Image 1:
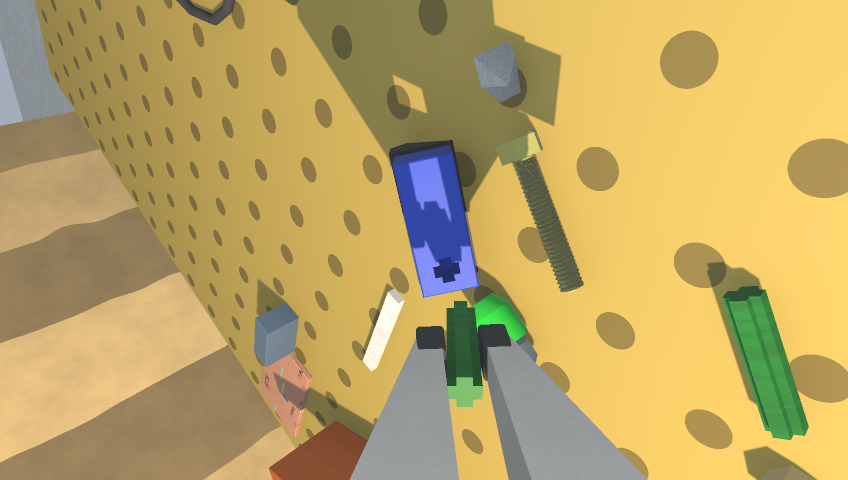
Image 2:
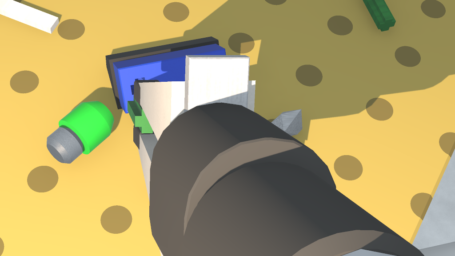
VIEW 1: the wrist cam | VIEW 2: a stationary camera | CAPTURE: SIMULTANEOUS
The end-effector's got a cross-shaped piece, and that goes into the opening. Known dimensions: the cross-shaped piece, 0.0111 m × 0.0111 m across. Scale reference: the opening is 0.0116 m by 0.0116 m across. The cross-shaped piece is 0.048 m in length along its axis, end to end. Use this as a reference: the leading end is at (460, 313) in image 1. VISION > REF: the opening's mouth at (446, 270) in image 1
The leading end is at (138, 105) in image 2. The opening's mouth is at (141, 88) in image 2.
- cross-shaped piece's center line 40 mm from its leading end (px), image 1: (463, 376)
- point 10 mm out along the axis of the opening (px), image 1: (448, 278)
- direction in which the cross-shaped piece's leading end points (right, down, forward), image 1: [0.04, -0.37, 0.93]
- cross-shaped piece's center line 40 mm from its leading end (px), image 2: (145, 118)
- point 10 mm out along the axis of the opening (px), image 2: (144, 91)
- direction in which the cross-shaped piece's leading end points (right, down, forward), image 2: [-0.20, -0.18, 0.96]
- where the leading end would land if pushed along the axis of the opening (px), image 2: (129, 94)
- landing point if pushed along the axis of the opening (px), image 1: (454, 283)

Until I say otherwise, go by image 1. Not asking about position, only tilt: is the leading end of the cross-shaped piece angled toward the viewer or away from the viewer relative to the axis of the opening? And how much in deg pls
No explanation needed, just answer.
toward, 4 degrees

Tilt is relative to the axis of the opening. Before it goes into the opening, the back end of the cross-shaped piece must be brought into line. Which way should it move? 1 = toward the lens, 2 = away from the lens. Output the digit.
1

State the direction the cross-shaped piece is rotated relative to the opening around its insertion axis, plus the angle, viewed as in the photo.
clockwise, 10°

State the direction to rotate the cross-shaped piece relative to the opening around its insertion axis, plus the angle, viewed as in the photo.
counterclockwise, 10°

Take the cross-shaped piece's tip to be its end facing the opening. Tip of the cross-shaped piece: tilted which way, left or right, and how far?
4° to the right

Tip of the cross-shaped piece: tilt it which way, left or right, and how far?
4° to the left

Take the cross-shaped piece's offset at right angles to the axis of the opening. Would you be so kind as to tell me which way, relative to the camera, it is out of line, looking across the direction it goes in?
Away from the camera

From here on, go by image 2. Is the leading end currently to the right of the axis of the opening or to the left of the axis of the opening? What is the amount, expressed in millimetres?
left, 6.7 mm

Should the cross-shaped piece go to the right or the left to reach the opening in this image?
The right
